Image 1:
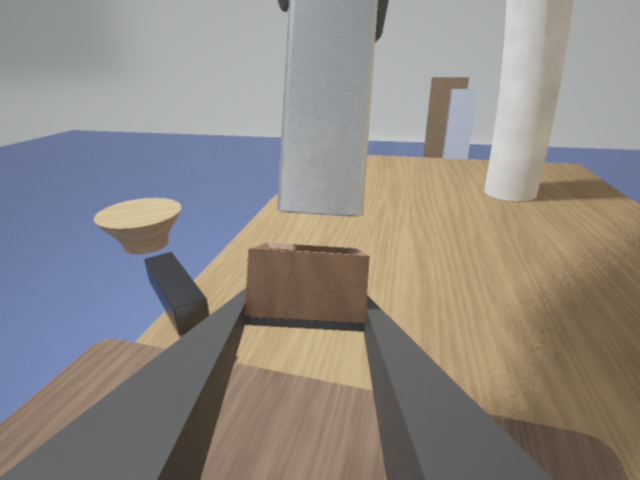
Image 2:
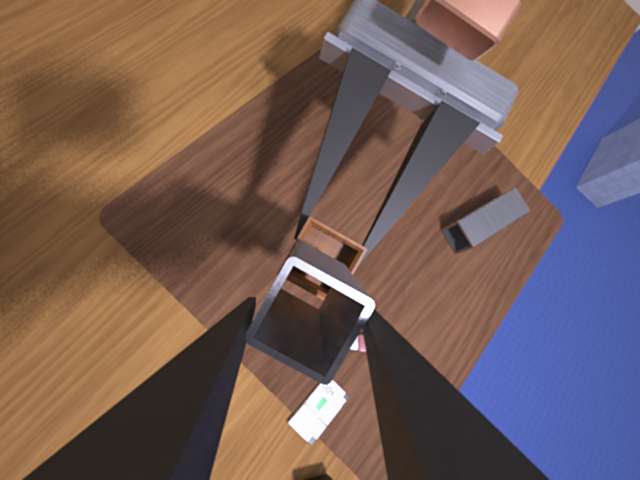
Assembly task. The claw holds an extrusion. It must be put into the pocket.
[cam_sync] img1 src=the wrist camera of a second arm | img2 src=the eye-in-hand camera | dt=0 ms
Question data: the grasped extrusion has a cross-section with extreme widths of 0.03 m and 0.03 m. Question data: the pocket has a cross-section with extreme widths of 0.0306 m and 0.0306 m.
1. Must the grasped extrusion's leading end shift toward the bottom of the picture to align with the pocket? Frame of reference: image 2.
No
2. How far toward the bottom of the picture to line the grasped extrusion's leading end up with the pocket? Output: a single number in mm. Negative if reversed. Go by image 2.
-7
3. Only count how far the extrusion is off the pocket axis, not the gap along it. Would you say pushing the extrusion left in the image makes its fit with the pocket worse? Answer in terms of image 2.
Yes
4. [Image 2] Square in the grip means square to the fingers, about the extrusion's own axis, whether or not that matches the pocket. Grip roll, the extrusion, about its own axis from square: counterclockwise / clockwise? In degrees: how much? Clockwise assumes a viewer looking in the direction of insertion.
26.6° clockwise
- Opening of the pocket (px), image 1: [309, 248]
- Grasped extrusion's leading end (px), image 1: [319, 213]
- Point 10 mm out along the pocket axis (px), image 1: [311, 220]
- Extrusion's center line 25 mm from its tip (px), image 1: [323, 147]
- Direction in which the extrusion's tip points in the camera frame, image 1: [-0.06, 1.00, 0.04]
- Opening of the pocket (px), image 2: [322, 261]
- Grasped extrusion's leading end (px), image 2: [309, 277]
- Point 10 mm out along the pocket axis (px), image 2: [322, 263]
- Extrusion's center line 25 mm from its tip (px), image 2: [309, 285]
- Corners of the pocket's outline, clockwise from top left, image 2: [311, 224], [359, 251], [332, 298], [285, 272]
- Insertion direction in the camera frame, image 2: [-0.03, -0.05, 1.00]
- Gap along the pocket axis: 13 mm
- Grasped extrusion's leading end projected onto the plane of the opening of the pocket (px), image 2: [309, 273]
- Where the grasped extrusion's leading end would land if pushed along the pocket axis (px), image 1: [317, 246]
